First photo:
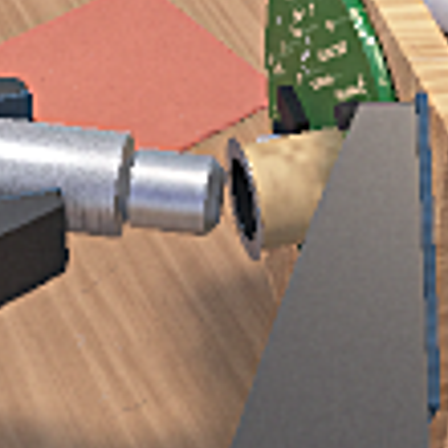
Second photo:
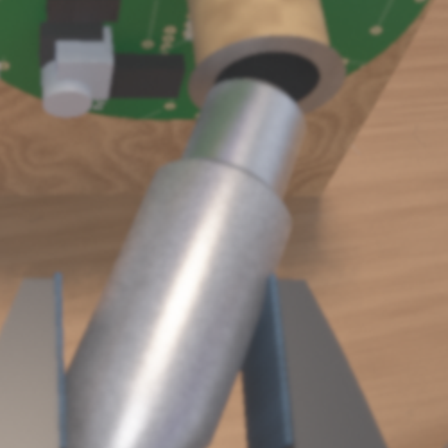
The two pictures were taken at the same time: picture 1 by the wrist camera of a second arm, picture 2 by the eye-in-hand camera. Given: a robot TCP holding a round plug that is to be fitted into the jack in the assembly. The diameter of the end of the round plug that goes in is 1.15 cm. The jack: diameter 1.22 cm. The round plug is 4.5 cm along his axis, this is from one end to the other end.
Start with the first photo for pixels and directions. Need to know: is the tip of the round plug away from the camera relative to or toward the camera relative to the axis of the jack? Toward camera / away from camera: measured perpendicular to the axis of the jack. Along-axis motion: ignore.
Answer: Away
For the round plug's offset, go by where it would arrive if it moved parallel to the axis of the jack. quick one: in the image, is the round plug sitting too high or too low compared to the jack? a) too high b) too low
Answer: a
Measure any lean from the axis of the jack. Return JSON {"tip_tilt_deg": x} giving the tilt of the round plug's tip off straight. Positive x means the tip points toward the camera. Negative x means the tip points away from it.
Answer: {"tip_tilt_deg": 18}
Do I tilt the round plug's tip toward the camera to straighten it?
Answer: No.
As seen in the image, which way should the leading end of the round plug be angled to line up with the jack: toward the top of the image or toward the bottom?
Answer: top
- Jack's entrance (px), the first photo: (243, 199)
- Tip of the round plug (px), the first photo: (221, 197)
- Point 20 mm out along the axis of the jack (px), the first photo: (106, 226)
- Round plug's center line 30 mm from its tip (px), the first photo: (15, 172)
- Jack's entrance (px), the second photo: (267, 81)
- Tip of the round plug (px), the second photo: (260, 103)
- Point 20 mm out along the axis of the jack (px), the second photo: (291, 245)
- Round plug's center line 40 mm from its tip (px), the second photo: (128, 432)
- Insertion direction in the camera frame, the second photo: [0.00, -0.94, 0.35]
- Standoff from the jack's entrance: 2.9 mm
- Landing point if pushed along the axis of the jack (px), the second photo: (257, 81)
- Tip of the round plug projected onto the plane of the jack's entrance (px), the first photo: (241, 193)
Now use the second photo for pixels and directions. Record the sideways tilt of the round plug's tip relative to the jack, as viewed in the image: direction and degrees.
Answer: Right, 23°
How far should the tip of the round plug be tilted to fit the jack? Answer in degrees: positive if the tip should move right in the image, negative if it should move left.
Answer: -23°
